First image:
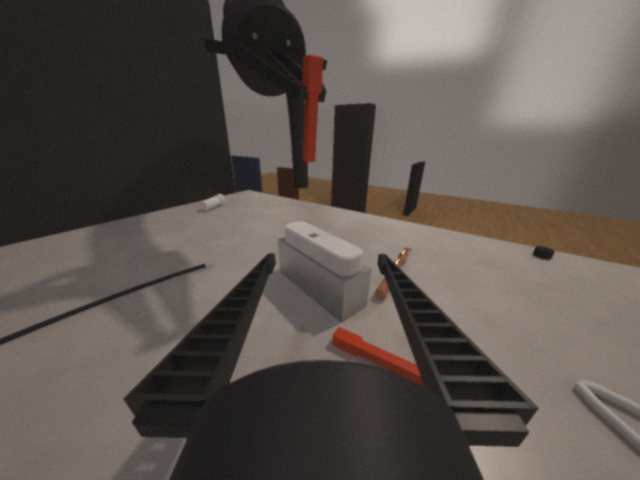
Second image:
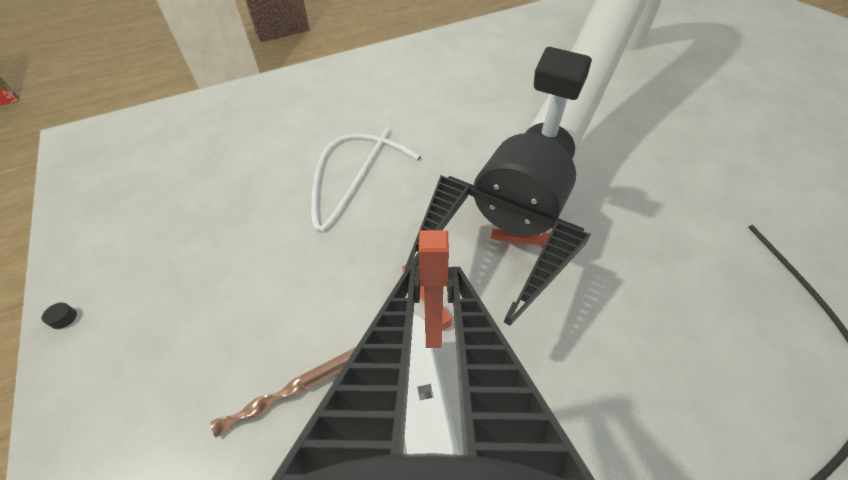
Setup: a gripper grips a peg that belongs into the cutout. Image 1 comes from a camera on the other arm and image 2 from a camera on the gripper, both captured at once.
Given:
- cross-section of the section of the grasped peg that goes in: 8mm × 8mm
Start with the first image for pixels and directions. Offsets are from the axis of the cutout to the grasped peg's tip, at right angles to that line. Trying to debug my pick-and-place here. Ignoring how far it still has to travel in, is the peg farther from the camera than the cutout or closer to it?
Closer
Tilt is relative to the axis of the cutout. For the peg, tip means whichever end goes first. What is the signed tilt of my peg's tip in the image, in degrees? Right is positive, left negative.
-3°
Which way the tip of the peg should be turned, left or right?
It should be turned to the right.
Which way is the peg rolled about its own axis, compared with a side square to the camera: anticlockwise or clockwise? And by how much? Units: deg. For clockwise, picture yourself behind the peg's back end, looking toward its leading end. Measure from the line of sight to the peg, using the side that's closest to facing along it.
Hard to tell from this view: somewhere between 2° clockwise and 49° anticlockwise. I'd look again from closer, or from another side.
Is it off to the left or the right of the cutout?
left
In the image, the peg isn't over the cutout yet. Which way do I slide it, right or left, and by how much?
Right, 3.7 mm
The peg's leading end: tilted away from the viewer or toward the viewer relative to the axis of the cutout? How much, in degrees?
away, 5°
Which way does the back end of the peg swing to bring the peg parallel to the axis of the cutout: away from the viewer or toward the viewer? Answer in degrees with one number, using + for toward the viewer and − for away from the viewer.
-5
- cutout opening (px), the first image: (313, 235)
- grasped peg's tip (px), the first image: (309, 161)
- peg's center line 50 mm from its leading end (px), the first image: (311, 94)
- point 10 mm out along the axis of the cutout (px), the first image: (313, 226)
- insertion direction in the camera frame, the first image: [-0.01, 0.91, 0.42]
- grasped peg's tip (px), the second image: (433, 340)
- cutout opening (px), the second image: (425, 391)
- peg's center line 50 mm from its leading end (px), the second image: (433, 278)
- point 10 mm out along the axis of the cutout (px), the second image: (425, 386)
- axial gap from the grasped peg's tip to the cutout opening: 72.4 mm
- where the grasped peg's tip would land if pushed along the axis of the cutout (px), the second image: (432, 389)
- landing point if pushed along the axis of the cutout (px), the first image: (309, 236)
